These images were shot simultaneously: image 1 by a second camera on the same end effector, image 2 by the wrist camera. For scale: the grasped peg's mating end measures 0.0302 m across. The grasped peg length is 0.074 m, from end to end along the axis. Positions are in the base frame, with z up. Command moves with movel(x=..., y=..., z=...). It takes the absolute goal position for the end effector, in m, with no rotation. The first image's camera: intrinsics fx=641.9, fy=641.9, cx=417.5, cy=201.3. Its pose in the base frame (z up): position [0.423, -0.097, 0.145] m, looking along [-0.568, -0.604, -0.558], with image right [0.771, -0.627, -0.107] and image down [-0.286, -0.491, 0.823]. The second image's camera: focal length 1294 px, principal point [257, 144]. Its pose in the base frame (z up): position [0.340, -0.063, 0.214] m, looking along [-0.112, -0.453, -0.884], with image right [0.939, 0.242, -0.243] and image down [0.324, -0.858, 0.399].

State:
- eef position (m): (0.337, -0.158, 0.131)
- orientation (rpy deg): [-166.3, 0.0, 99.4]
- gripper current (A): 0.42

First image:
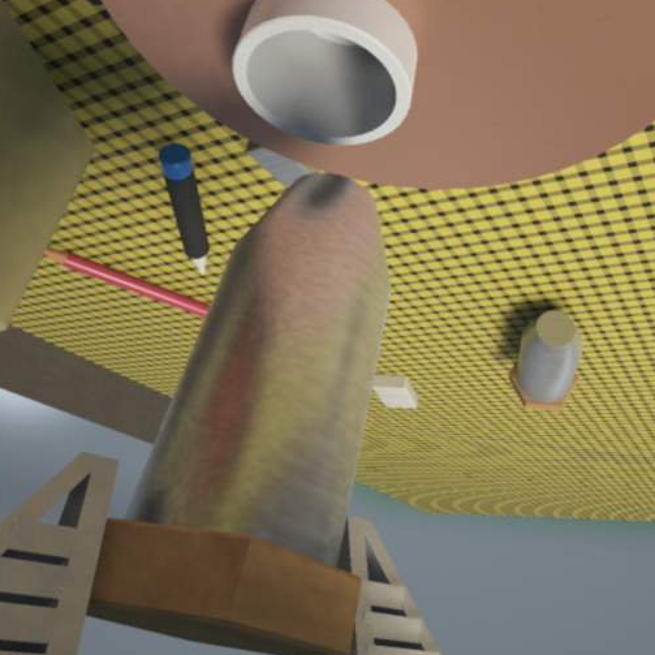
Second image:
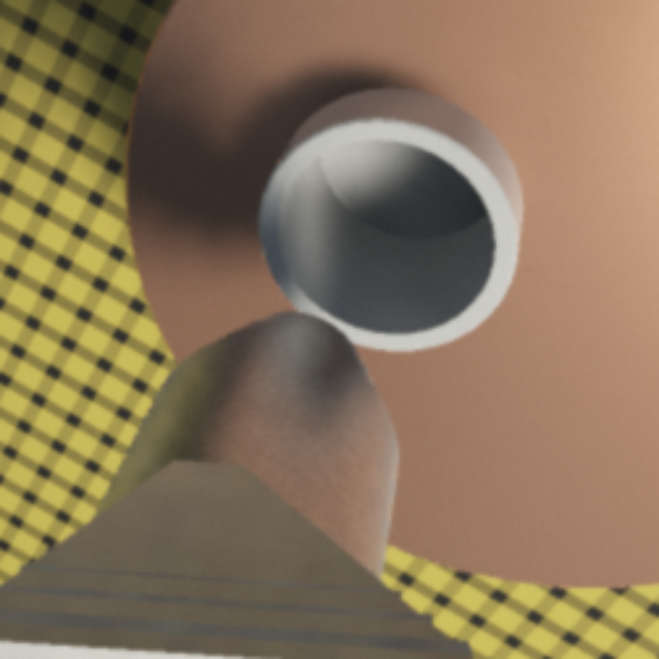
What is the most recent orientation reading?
[-166.3, 0.0, 99.4]
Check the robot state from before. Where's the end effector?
(0.337, -0.158, 0.131)
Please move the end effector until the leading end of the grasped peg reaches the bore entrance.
movel(x=0.342, y=-0.145, z=0.113)
